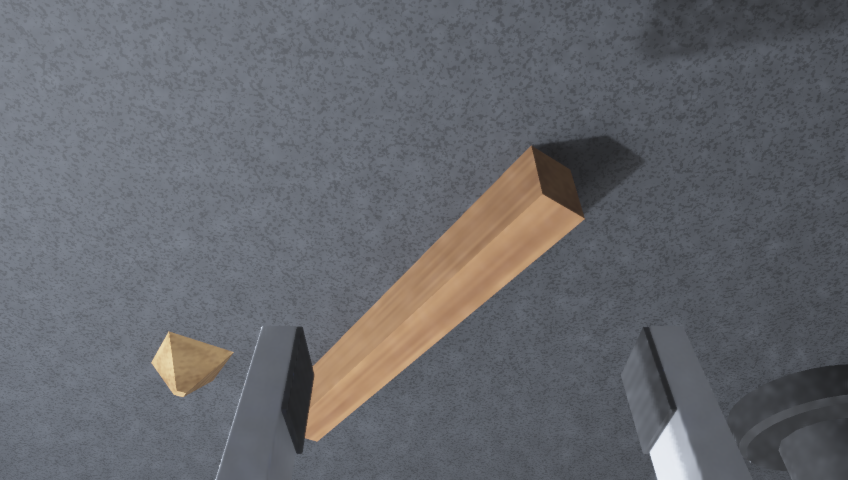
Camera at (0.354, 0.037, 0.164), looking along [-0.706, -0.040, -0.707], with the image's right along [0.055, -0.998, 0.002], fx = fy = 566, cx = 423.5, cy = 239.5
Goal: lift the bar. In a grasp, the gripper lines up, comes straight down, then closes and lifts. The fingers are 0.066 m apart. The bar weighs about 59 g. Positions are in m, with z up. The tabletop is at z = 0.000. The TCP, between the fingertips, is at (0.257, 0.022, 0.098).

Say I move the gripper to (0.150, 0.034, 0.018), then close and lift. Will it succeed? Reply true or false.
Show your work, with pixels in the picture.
Open fingertips: (329, 335) and (480, 335)
Their height above the table: 0.018 m
Way in: clear.
The fingers overlap it by 0.008 m from their tips.
Width at the pads: 0.033 m
Once gripped, the pads press on it head-on.
Weight: about 59 g
Center of mass: (402, 324), 0.001 m horizontally from the middle of where it's gripped
The pads can hold that.
Answer: true
